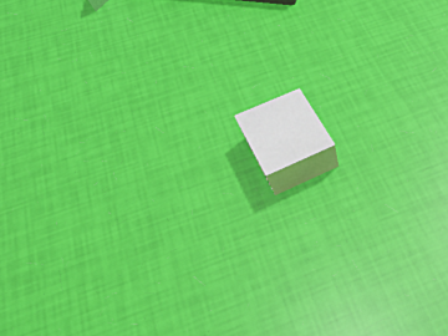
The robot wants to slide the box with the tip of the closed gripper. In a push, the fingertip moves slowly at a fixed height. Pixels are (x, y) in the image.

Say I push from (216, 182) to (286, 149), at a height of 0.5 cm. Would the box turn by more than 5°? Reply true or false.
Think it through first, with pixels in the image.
In the image, it goes mostly right.
The center of mass is at (287, 141). Projected to the push's height, it's at (289, 147).
The push's line passes through the center of mass.
Pushing right, through the center of mass, slides it with almost no turn.
Answer: false
